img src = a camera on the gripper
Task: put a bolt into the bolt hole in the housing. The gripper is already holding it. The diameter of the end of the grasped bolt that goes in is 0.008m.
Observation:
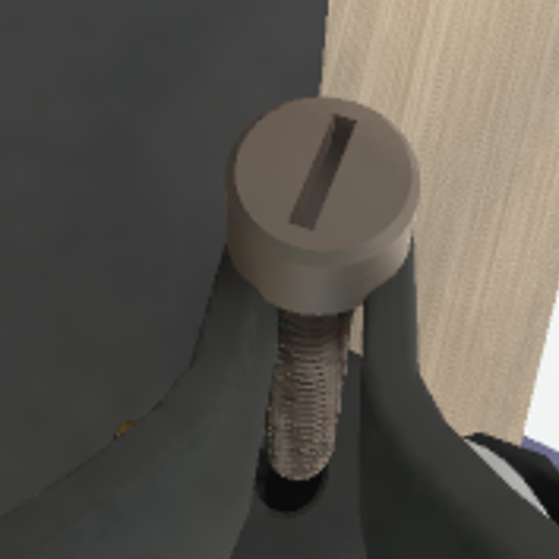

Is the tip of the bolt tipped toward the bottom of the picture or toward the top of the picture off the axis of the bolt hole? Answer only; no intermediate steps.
Down
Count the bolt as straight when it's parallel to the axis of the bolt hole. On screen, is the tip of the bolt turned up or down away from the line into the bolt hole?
down
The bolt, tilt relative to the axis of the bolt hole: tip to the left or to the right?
Left
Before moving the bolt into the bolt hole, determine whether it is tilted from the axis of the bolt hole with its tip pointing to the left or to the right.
Left
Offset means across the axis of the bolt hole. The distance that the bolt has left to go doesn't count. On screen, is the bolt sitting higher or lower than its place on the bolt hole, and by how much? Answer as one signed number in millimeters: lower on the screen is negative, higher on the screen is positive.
+1.2 mm
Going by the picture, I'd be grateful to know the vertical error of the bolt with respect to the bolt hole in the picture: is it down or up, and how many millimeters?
Up, 1.2 mm
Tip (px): [298, 441]
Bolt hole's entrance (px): [287, 469]
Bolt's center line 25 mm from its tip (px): [308, 333]
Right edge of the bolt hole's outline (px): [323, 469]
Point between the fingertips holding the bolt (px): [322, 274]
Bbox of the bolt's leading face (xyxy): [264, 405, 333, 480]
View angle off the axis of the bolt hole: 4.4°
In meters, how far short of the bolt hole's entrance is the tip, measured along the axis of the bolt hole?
Unclear from nearly end-on: roughly 0.0170 to 0.0320 m. A side view would settle it.
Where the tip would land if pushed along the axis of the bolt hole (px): [303, 457]
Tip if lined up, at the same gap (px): [280, 454]
